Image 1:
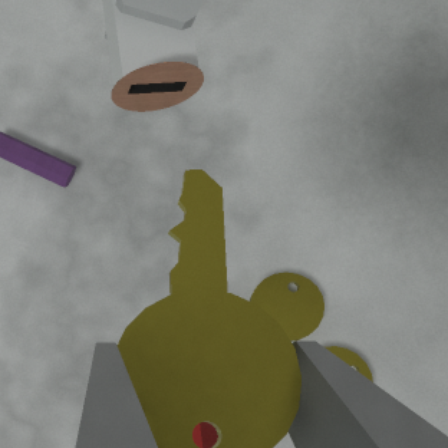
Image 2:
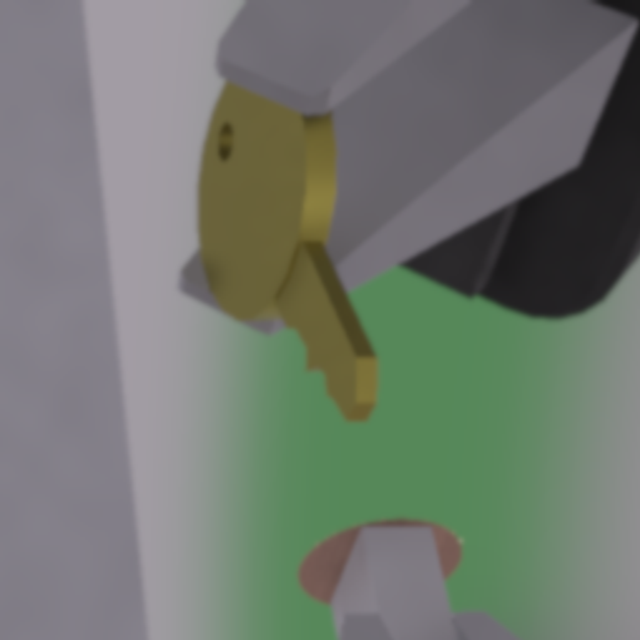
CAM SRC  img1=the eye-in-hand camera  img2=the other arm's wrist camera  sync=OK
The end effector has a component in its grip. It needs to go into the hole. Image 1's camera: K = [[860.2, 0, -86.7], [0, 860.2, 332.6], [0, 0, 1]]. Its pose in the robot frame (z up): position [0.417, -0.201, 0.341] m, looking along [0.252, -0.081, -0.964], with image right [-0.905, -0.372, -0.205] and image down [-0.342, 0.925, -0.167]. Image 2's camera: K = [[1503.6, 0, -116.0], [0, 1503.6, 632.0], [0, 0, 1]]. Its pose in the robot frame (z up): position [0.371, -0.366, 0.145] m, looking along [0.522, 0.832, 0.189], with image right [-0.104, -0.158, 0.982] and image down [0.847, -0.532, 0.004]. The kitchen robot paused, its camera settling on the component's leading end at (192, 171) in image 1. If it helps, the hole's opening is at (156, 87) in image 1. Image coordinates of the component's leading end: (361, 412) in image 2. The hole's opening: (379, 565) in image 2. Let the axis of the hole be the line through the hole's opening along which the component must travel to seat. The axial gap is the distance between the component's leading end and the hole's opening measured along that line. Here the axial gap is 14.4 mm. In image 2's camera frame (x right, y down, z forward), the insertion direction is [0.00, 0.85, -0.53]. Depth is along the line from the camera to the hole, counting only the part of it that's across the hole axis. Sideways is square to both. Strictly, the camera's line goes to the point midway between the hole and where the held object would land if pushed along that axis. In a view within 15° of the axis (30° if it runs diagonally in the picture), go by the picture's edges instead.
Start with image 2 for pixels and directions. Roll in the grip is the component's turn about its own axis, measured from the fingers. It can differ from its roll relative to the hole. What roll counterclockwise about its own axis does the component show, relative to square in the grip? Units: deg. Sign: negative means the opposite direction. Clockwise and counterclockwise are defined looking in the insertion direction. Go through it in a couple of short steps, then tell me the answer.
Across its tip, its midline runs from (351, 412) to (371, 412)
Square in the fingers, that would run from (350, 413) to (372, 410)
So it's rolled about 9° counterclockwise
So: +9
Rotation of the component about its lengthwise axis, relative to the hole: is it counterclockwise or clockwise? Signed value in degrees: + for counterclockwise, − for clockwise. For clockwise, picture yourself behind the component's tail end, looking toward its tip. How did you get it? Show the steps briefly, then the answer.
Across its tip, its midline runs from (351, 412) to (371, 412)
Matched to the hole, that would run from (350, 413) to (372, 410)
So it's rolled about 9° counterclockwise
So: +9
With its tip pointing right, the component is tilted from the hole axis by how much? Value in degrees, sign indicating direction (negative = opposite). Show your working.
Tip at (361, 412)
30 mm back along its center line: (264, 197)
If it were straight, that would be at (312, 181)
The difference has a component of 50.3 px left
At about 10.42 px/mm, that's 50.3 / 10.42 = 4.8 mm
Its tail end leans asin(4.8 / 30) = 9° that way, so its tip points right
So: +9
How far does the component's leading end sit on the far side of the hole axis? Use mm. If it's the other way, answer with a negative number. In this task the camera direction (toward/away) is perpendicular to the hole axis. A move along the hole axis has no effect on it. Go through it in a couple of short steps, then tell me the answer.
Image 2: tip at (361, 412), hole at (379, 565)
Image 1: tip at (192, 171), hole at (156, 87)
Let g be the gap along the axis, d the offset away from image 2's camera, and s the offset to the right in image 2
s ≈ 1.2 mm
In image 2 it looks 13.9 mm out along the axis: 0.84 g - 0.54 d = 13.9
In image 1 it looks 3.2 mm across the axis (right is positive): -0.78 d + 0.62 s = 3.2
Solving: g = 14.5 mm, d = -3.1 mm
So: -3.1
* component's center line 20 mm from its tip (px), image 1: (198, 304)
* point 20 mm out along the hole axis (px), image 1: (174, 207)
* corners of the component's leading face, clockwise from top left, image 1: (185, 170), (201, 169), (199, 173), (183, 174)
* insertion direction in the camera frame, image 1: [-0.05, -0.96, 0.28]
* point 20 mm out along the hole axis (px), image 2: (342, 389)
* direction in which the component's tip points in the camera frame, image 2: [0.15, 0.81, -0.57]
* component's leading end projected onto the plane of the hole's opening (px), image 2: (389, 543)
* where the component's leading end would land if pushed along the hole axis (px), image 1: (179, 86)
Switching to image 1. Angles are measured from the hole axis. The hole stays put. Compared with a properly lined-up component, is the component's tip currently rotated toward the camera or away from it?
The tip is rotated 7° toward the camera.
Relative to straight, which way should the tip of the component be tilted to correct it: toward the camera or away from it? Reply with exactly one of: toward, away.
away
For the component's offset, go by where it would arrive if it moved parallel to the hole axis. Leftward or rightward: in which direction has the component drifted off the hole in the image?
Rightward
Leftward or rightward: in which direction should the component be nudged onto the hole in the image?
Leftward
